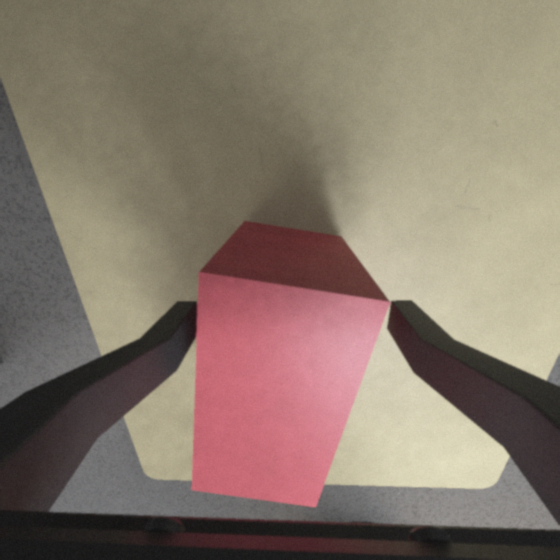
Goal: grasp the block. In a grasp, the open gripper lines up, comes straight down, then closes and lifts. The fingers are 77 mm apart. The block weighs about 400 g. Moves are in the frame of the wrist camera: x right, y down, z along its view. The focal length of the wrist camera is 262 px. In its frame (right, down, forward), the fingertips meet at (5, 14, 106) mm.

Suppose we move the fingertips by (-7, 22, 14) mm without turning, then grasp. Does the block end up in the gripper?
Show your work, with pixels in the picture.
Open fingertips: (193, 358) and (360, 359)
Their height above the table: 49 mm
Way in: clear.
The fingers overlap it by 29 mm from their tips.
Width at the pads: 57 mm
Once gripped, the pads press on it about 10° from head-on.
Weight: about 400 g
Center of mass: (276, 347), 1 mm horizontally from the middle of where it's gripped
The pads can hold that.
Answer: Yes

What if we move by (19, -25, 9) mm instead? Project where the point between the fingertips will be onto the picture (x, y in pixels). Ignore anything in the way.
(334, 256)

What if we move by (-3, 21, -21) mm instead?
(287, 389)

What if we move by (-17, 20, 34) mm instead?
(258, 344)

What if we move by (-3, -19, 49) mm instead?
(283, 271)

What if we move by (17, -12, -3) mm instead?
(336, 286)

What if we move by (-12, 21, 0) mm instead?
(262, 366)

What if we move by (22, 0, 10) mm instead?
(340, 312)
